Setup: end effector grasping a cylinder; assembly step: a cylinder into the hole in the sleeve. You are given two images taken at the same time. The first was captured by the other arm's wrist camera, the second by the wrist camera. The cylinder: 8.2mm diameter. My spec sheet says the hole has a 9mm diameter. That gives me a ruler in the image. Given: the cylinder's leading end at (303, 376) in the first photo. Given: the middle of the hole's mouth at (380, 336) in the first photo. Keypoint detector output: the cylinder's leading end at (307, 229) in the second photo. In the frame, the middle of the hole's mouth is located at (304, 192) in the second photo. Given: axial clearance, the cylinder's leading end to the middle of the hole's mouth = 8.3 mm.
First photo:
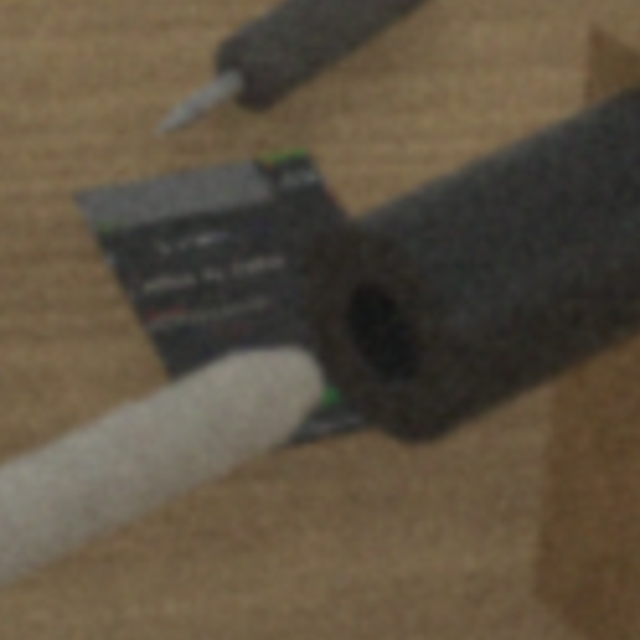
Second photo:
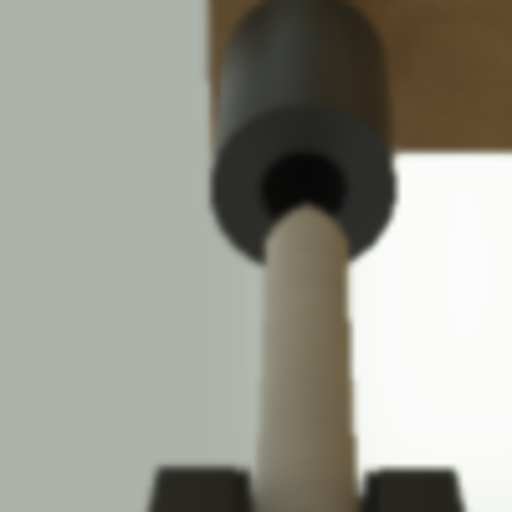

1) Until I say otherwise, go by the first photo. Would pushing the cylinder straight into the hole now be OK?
Yes. It's lined up and straight, so slide it straight in.
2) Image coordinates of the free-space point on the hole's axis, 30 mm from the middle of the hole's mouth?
(91, 481)
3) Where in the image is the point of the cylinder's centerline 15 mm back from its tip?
(157, 449)
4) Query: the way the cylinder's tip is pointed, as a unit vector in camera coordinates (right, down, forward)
[0.74, -0.40, 0.54]
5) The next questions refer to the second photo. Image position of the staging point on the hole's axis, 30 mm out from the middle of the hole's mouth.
(303, 338)
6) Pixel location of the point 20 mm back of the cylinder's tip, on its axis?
(307, 330)
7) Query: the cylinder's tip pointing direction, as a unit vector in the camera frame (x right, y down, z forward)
[0.00, -0.50, 0.87]
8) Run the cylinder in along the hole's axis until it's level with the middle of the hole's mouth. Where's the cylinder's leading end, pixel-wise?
(307, 193)
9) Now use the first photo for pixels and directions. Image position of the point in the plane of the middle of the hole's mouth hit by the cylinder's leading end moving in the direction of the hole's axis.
(379, 338)
